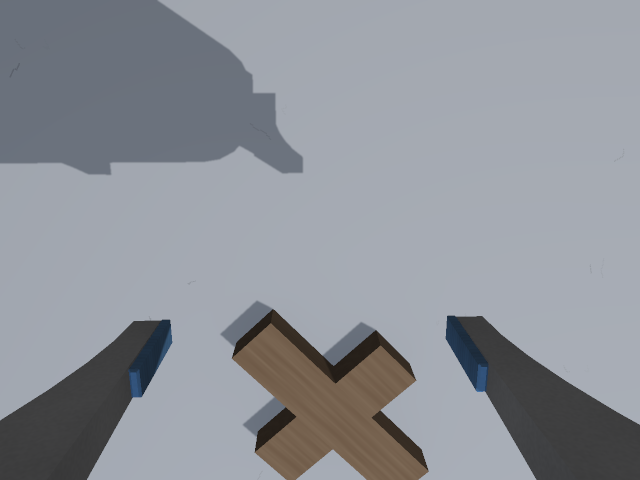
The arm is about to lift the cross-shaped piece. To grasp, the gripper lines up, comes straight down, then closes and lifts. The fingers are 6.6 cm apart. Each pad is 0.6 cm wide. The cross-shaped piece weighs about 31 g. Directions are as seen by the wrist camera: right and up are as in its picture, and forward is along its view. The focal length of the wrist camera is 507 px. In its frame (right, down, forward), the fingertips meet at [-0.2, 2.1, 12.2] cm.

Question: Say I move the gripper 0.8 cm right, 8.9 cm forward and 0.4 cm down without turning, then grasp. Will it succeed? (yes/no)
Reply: no

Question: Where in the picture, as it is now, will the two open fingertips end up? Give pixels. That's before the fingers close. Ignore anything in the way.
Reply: [253, 301] and [412, 299]

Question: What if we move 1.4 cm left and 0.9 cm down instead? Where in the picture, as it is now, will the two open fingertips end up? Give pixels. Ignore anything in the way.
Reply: [114, 366] and [388, 362]

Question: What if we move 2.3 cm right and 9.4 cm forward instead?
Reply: [291, 291] and [446, 289]
